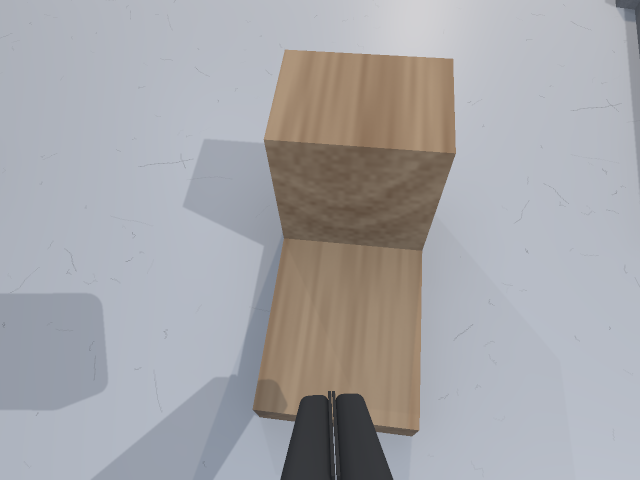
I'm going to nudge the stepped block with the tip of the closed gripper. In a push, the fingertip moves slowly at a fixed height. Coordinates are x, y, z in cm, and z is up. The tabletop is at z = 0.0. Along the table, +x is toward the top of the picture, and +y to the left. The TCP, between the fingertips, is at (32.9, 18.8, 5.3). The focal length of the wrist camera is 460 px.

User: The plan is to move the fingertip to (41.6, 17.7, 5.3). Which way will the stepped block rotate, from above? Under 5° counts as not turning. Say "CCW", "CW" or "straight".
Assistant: straight

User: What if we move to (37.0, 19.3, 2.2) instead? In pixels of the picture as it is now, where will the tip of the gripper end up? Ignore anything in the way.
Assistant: (318, 298)

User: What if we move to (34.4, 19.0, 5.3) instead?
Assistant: (323, 350)

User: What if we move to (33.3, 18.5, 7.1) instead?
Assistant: (348, 376)

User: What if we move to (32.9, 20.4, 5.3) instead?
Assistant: (266, 409)

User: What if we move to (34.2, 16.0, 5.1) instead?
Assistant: (440, 358)

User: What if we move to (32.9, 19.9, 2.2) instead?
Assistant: (296, 426)

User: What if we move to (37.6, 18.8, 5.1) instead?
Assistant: (330, 245)
